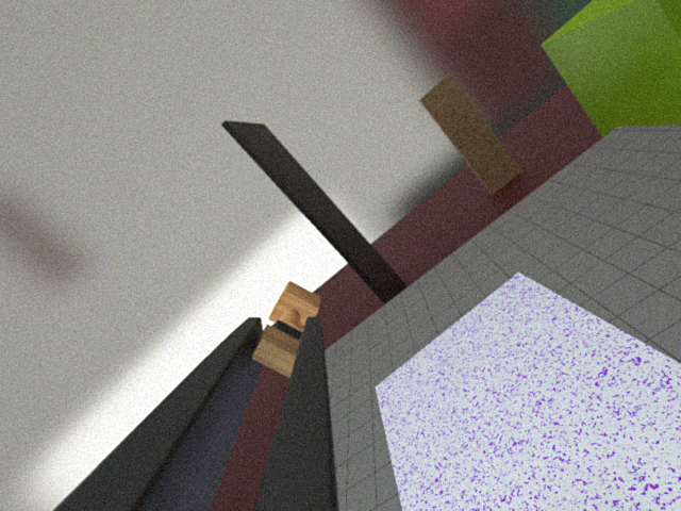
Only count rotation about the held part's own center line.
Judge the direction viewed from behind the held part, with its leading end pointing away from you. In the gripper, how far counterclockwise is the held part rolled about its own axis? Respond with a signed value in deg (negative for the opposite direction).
-30
